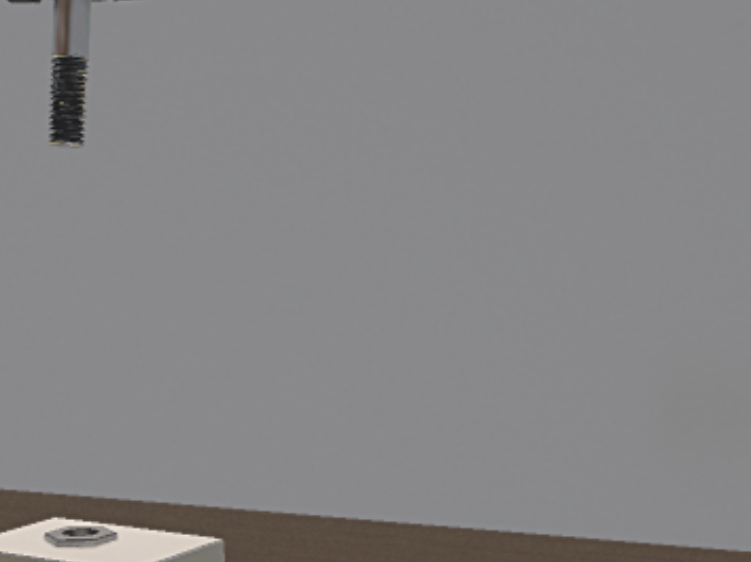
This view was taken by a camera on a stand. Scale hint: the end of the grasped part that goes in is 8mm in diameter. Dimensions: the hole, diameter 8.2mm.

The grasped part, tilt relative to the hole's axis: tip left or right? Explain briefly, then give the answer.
Tip at (66, 146)
20 mm back along its center line: (70, 48)
If it were straight, that would be at (62, 47)
The difference has a component of 8.2 px right
At about 4.83 px/mm, that's 8.2 / 4.83 = 1.7 mm
Its back end leans asin(1.7 / 20) = 5° that way, so its tip points left
Final answer: left
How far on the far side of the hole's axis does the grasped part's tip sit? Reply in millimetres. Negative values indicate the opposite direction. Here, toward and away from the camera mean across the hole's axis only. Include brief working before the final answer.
Tip at (66, 146), hole at (80, 532)
Gap along the axis ≈ 82.7 mm
Pushed straight in, it lands at (81, 531)
Its miss has a component of 1.1 px away from the camera
Scale that way ≈ 0.98 px/mm
Offset = 1.1 / 0.98 = 1.1 mm
Final answer: +1.1
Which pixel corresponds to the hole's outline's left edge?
(61, 533)
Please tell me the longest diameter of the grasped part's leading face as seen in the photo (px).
37
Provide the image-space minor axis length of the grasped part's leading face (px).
3
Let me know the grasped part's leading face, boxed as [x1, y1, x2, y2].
[47, 144, 84, 148]
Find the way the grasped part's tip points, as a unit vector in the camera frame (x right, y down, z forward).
[-0.05, 0.99, 0.10]
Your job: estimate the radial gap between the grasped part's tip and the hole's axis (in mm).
1.1
